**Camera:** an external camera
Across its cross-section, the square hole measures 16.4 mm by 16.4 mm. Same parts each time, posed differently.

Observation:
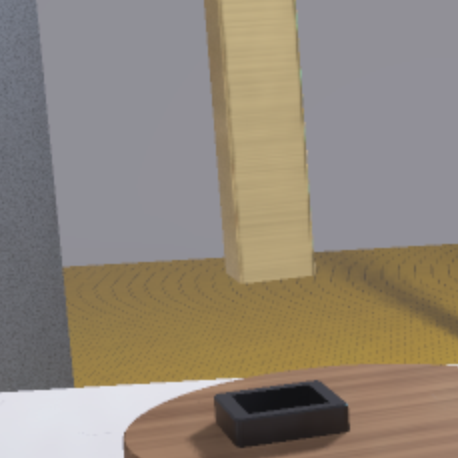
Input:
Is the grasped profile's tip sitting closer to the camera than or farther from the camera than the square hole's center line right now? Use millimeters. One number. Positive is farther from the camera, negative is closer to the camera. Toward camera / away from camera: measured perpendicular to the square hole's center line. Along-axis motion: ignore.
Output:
0.0
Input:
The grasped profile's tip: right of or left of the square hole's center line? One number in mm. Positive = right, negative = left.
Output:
0.0
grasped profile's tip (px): (270, 273)

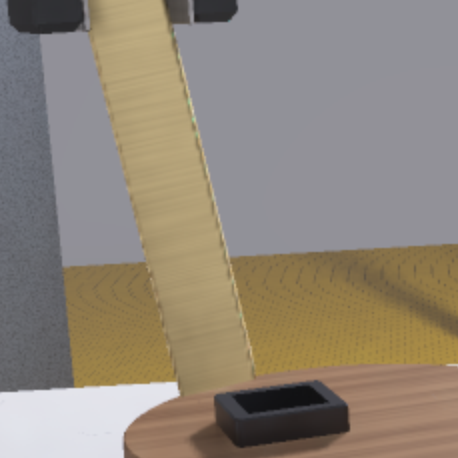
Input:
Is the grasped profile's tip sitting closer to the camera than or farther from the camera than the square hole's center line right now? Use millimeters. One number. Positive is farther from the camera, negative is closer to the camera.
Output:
-2.7
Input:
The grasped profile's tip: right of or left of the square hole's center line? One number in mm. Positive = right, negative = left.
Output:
-11.8
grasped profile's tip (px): (217, 378)

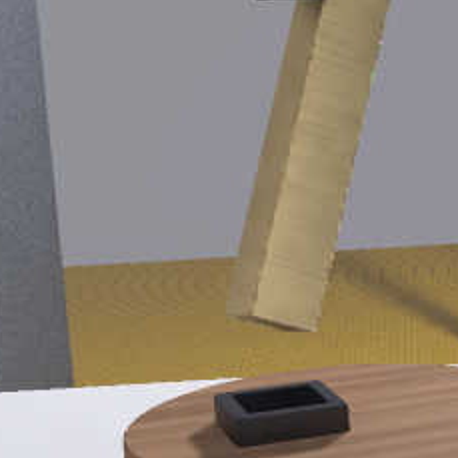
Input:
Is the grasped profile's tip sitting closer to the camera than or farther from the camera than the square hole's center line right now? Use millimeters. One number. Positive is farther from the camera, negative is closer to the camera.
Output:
+4.6
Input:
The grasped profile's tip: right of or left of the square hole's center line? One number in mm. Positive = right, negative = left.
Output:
-0.9
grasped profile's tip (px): (269, 323)

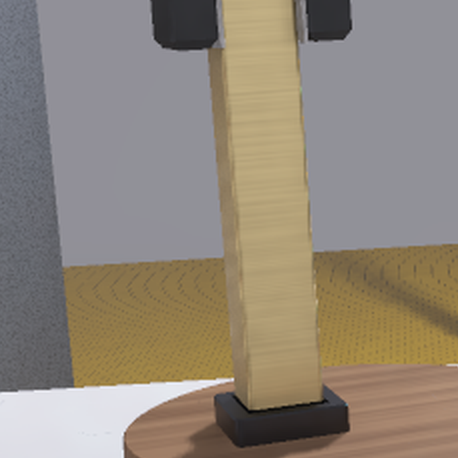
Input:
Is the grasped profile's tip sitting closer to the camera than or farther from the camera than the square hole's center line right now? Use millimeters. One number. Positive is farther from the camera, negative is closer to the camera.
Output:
0.0
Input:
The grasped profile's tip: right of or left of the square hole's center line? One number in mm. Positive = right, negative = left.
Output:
-0.1
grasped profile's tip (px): (278, 396)
